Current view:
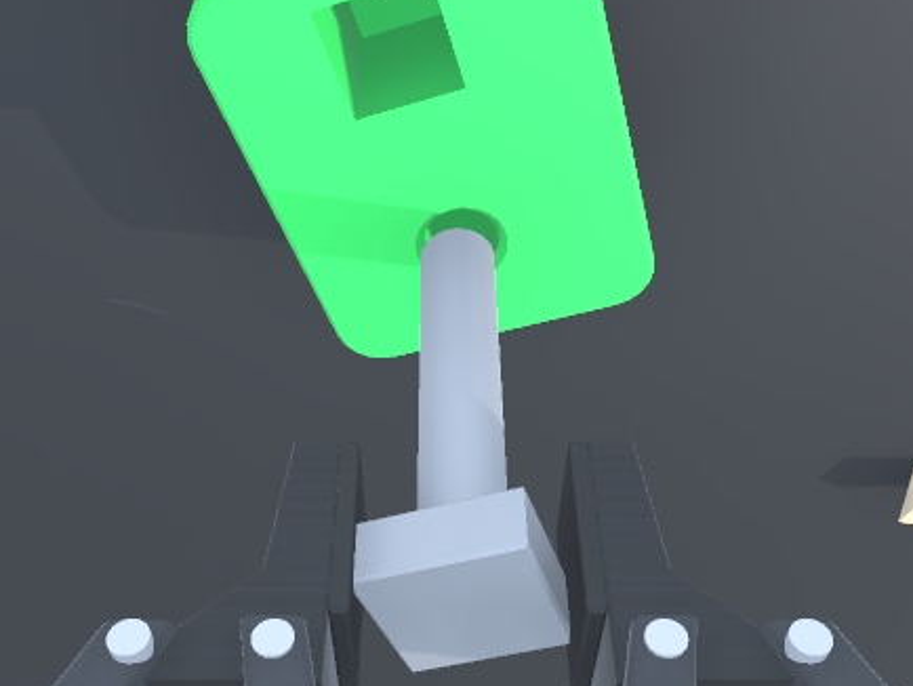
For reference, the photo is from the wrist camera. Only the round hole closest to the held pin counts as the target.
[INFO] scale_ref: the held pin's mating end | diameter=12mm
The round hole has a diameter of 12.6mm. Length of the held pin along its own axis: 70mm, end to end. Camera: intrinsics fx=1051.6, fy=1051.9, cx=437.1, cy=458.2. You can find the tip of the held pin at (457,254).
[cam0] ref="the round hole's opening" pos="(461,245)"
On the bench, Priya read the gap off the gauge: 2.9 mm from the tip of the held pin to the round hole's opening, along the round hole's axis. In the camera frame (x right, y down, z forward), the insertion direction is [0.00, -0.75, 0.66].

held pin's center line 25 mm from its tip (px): (459,359)
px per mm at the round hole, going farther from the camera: 4.9
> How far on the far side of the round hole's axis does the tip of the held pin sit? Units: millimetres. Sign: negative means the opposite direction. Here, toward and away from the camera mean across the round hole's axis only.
-0.4
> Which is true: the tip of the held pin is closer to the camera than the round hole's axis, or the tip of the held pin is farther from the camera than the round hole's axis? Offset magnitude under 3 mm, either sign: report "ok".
ok
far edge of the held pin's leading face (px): (458,277)
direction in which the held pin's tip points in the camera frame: [0.00, -0.75, 0.66]
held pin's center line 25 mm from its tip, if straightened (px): (459,359)
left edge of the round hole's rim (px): (424,246)
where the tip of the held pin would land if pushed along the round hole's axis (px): (457,243)
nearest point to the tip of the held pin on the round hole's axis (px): (462,256)
